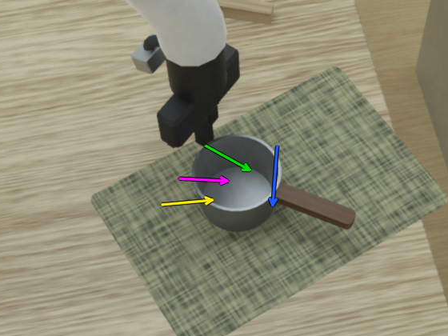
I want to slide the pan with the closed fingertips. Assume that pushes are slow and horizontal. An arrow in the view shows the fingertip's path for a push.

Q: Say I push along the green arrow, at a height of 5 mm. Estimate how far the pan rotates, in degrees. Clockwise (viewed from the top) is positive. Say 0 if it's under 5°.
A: 22
